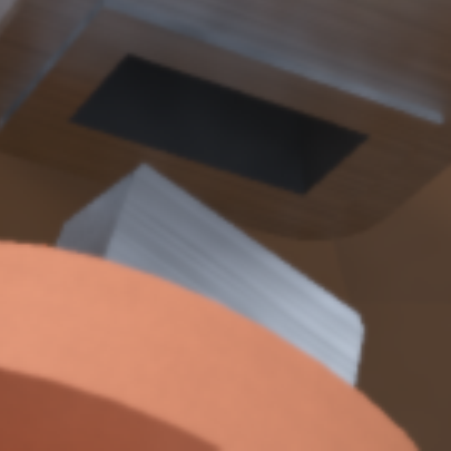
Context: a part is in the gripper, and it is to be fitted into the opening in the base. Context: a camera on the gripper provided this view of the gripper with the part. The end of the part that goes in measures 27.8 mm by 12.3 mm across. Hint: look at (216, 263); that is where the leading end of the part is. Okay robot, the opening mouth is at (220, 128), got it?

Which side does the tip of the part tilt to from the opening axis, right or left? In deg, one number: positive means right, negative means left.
+13
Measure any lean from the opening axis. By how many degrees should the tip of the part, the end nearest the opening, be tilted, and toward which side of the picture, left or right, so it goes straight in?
13° to the left
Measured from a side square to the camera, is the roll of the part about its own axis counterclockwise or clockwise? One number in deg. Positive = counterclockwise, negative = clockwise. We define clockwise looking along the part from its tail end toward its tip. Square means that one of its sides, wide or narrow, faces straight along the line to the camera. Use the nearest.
-28
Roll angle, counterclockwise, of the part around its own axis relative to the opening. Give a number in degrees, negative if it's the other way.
-6
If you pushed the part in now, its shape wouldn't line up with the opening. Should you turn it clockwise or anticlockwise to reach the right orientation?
Turn it anticlockwise.
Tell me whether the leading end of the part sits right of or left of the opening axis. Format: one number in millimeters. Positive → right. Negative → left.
-0.1
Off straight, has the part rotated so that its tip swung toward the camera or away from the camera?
Away from the camera
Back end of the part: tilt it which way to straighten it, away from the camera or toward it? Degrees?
Away from the camera, 7°
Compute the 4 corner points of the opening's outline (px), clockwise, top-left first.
(127, 52), (371, 135), (303, 196), (66, 121)
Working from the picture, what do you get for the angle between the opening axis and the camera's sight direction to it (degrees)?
57°
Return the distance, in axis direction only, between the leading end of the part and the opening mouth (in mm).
14.5 mm
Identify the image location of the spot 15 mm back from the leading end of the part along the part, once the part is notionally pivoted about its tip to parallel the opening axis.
(213, 428)
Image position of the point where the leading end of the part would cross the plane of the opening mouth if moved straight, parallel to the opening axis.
(219, 129)
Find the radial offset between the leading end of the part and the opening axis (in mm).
0.2 mm
